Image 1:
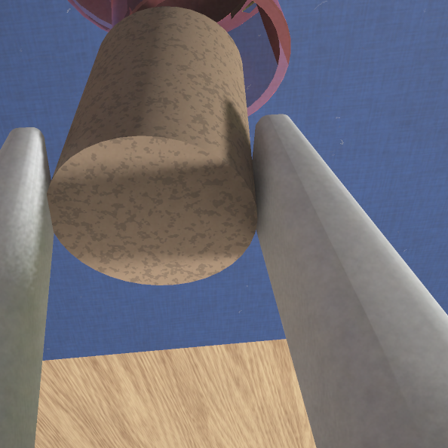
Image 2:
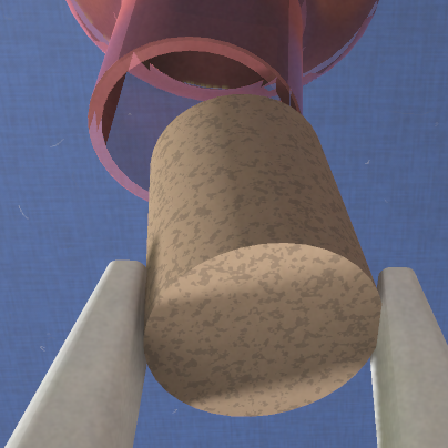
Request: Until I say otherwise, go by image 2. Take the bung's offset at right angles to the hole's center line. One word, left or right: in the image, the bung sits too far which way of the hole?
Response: right
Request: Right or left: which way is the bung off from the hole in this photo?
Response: It's off to the right.
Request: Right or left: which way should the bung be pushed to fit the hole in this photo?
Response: It should be pushed to the left.
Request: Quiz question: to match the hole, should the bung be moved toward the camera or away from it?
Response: Toward it
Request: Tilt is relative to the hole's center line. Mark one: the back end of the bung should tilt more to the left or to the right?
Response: left
